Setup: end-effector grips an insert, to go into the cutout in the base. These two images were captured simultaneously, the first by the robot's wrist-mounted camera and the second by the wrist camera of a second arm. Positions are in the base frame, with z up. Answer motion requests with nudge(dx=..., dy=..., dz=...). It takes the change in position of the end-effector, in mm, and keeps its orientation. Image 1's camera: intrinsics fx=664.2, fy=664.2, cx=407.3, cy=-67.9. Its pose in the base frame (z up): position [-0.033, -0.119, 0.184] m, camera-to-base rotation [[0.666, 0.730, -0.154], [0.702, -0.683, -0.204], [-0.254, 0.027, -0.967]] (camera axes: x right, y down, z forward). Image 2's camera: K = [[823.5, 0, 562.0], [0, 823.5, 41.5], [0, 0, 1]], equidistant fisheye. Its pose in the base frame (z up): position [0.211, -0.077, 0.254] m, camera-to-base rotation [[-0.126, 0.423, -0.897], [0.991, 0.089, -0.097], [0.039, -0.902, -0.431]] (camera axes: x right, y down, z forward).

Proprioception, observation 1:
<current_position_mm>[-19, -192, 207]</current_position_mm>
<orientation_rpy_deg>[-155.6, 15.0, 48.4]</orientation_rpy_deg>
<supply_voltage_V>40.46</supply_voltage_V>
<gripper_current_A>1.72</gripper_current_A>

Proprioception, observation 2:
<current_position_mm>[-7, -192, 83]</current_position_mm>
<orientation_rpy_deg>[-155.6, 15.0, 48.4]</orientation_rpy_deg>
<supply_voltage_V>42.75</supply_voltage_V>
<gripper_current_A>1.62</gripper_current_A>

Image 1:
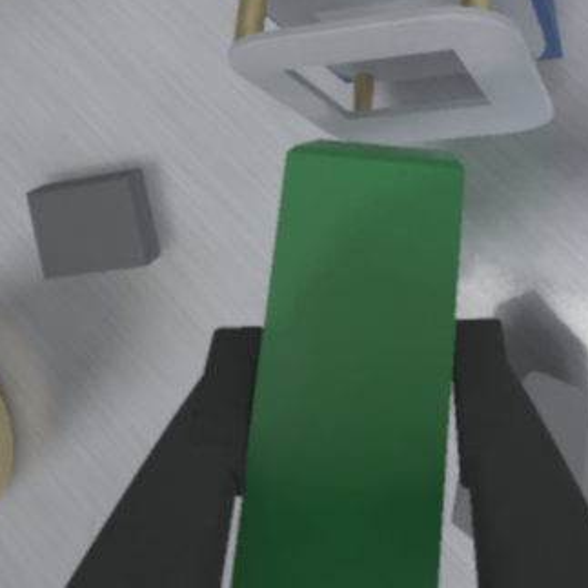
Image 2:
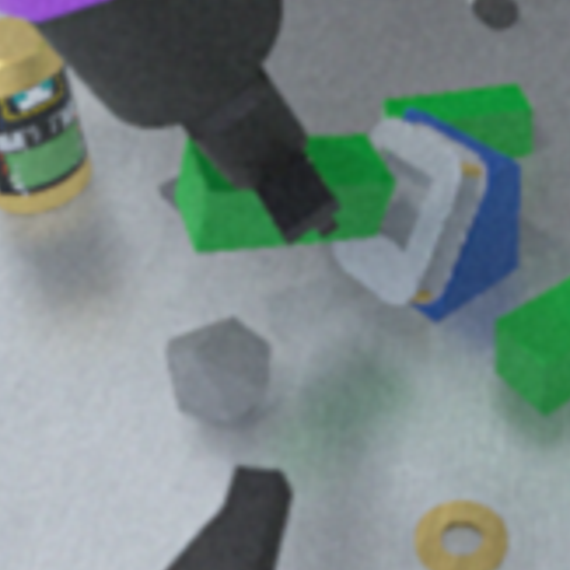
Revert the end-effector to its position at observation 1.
nudge(dx=-12, dy=0, dz=124)
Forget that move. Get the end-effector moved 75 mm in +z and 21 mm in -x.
nudge(dx=-21, dy=0, dz=75)
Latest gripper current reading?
1.62 A
